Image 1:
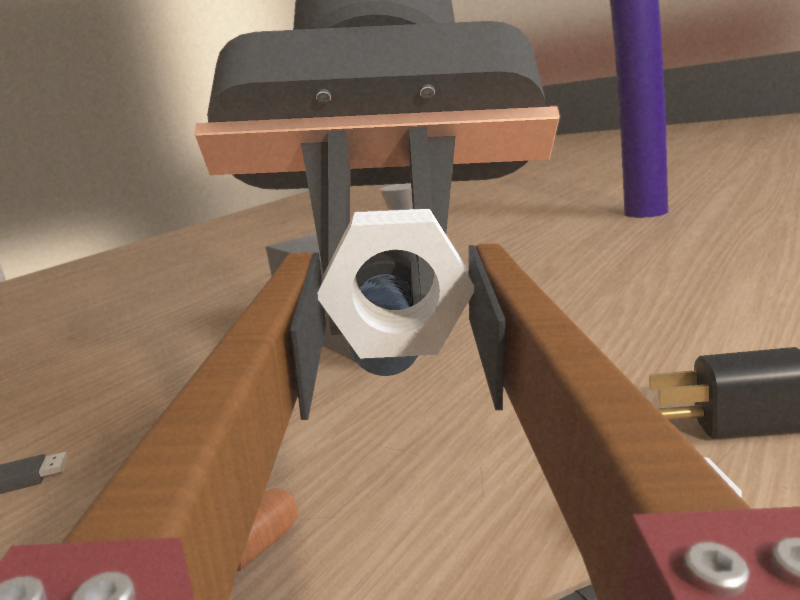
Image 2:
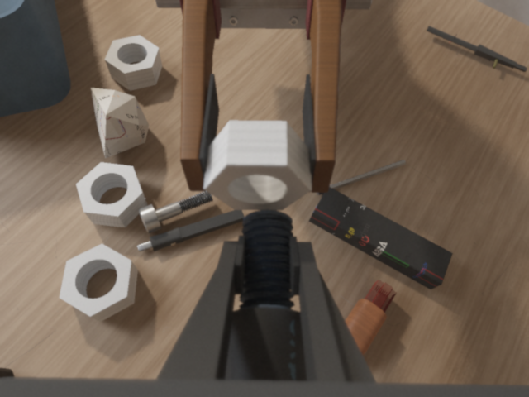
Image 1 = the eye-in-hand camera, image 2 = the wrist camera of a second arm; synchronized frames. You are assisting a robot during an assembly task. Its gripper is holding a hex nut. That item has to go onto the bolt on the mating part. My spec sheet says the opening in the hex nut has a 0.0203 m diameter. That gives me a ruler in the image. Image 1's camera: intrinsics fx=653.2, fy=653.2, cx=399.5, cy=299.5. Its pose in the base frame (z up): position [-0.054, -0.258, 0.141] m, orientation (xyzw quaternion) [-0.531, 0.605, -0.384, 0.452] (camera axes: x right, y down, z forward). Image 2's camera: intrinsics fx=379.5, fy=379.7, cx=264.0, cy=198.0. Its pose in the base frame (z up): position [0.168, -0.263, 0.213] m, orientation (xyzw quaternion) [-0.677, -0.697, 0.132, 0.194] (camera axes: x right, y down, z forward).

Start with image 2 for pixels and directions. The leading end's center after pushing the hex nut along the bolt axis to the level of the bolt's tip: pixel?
(257, 195)

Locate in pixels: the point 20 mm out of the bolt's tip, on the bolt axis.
(268, 175)

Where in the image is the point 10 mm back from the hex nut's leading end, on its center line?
(258, 165)

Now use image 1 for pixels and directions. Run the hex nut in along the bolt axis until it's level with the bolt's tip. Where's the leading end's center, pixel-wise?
(394, 270)

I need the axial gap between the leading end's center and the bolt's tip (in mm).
2.0

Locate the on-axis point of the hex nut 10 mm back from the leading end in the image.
(395, 283)

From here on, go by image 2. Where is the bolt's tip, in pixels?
(267, 220)

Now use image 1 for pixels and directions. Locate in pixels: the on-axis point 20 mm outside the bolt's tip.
(385, 375)

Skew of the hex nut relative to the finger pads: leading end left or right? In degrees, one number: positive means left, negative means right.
0

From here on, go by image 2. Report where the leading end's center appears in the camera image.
(257, 190)

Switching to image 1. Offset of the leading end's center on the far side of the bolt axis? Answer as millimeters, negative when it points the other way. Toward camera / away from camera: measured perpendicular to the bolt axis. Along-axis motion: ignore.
-20.3

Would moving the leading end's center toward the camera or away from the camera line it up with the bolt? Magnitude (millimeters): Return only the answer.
20.3 mm away

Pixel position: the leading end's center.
(395, 272)

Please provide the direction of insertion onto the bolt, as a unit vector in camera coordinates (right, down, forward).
[-0.02, -0.31, 0.95]

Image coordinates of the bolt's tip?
(385, 344)
